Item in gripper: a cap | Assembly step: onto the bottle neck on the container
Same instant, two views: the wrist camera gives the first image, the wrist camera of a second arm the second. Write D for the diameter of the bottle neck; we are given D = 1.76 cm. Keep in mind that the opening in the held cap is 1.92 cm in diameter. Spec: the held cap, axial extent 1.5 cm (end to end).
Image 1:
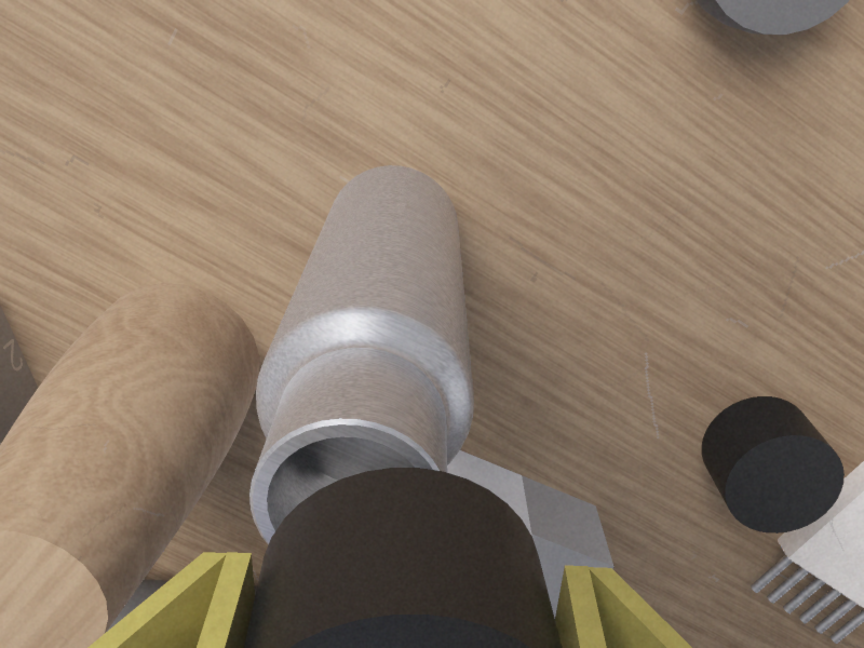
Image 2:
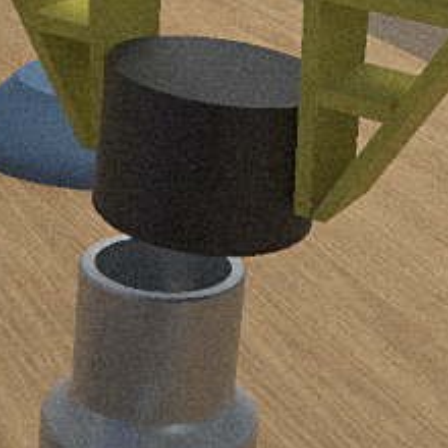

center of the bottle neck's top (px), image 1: (348, 506)
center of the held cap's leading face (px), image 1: (401, 582)
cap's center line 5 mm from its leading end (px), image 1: (402, 629)
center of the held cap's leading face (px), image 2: (202, 210)
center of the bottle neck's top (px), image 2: (163, 263)
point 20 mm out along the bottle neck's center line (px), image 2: (178, 82)
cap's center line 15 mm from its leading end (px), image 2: (223, 70)
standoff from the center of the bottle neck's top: 8 mm
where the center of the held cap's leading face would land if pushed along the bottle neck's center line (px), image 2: (196, 280)
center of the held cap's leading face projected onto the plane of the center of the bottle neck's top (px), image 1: (405, 520)
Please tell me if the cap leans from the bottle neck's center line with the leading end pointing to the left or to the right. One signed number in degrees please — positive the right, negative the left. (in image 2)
-3
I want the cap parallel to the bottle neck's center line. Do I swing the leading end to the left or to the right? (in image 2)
right
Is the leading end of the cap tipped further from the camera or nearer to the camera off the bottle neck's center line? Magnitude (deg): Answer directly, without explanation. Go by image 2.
further, 1°
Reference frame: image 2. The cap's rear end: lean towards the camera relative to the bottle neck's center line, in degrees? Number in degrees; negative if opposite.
1
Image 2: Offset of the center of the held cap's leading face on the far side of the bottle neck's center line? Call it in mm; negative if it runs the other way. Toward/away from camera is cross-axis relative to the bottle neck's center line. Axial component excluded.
-4
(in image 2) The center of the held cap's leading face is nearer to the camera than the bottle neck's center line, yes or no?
yes
